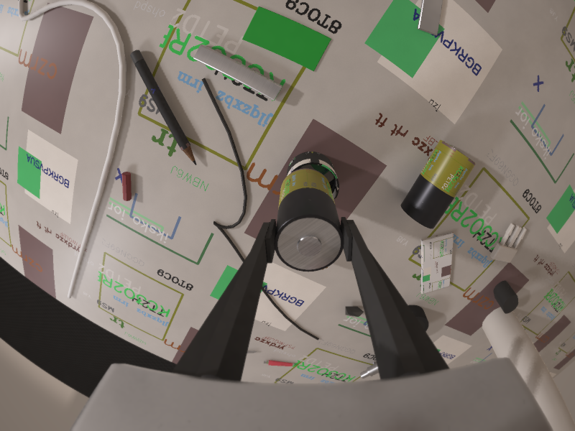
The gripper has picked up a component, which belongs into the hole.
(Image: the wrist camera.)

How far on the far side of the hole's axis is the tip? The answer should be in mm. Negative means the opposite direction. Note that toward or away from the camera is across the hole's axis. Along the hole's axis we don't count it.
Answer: -1
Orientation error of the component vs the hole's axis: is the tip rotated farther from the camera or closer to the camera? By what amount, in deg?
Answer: 0.4° closer
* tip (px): (305, 191)
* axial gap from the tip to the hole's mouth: 6 mm
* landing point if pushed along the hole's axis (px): (305, 188)
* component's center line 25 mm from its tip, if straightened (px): (306, 209)
